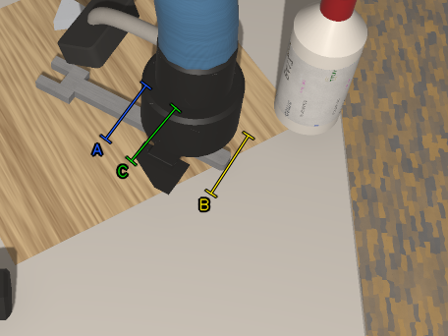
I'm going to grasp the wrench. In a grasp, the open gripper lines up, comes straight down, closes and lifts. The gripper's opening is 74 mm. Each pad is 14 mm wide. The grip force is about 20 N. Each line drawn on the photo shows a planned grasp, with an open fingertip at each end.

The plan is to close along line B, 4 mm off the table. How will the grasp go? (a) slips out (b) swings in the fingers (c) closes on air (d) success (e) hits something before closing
b
